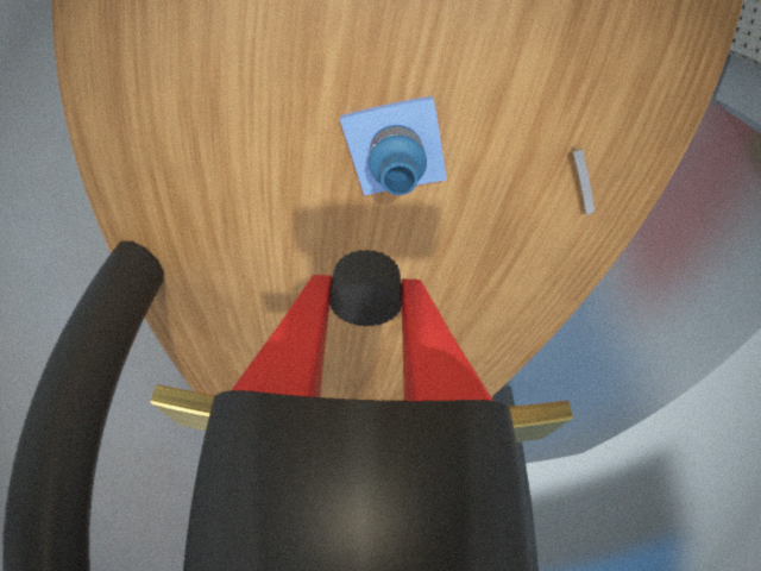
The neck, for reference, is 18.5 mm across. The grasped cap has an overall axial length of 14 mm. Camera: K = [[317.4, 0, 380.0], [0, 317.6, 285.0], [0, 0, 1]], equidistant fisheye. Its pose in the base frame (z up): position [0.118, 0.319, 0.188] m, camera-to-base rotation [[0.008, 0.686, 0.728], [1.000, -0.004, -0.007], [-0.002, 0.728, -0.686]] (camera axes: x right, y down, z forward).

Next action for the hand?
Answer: Move the grasped cap 0.0145 m right and 0.0088 m closer to the camera. Then push it straight on.
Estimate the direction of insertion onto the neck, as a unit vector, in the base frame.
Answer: [0.00, 0.00, -1.00]
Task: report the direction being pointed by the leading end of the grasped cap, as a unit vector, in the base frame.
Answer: [0.00, 0.00, -1.00]
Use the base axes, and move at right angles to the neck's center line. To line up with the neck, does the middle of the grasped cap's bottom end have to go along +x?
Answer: no
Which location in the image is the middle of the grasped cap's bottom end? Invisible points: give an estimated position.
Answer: x=366, y=275
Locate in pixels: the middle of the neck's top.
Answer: x=399, y=179
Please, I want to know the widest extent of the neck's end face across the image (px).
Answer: 37 px
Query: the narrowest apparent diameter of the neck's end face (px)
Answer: 32 px
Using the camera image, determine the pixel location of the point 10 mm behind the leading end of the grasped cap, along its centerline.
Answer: x=366, y=295
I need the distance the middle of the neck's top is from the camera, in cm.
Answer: 15.9 cm
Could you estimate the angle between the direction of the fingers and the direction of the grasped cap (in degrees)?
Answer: 0°
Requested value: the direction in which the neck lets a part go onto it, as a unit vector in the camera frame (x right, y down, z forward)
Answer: [0.00, -0.73, 0.69]
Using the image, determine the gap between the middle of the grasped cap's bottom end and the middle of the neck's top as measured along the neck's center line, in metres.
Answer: 0.0573 m
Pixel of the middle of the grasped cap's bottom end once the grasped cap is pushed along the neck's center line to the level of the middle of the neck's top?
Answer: x=370, y=195
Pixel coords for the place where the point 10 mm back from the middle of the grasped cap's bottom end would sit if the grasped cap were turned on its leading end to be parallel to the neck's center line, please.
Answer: x=366, y=295
